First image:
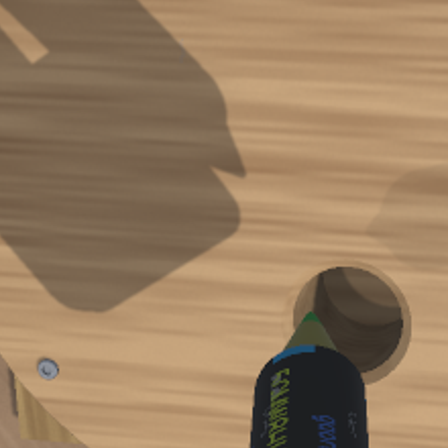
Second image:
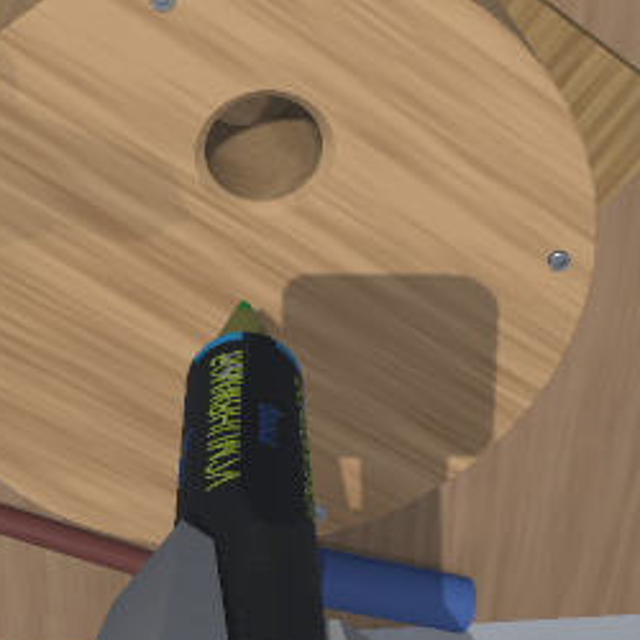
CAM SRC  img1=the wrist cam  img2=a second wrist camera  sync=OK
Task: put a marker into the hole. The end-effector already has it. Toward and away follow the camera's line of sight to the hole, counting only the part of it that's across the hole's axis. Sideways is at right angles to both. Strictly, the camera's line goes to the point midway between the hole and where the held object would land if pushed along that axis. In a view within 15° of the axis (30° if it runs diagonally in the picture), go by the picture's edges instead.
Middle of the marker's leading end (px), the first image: (310, 316)
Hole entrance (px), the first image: (345, 324)
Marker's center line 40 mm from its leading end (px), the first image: (309, 427)
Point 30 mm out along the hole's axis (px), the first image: (316, 377)
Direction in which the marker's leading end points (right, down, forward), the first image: [0.00, -0.56, 0.83]
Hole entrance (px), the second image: (265, 154)
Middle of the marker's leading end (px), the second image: (244, 305)
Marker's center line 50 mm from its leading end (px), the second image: (244, 451)
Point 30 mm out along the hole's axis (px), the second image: (285, 239)
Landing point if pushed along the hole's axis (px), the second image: (226, 204)
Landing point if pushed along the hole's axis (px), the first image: (345, 262)

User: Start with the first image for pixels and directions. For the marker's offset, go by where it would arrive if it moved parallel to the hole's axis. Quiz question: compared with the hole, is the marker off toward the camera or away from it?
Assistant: Toward it

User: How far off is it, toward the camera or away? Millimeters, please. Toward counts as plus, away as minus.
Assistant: +10.7 mm

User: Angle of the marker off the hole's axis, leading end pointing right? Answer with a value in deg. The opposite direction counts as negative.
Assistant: -12

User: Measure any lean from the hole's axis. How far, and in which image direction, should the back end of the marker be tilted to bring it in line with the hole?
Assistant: 12° to the left

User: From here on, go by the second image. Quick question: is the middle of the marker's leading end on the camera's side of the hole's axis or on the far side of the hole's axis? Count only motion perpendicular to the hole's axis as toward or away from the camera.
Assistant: Far side
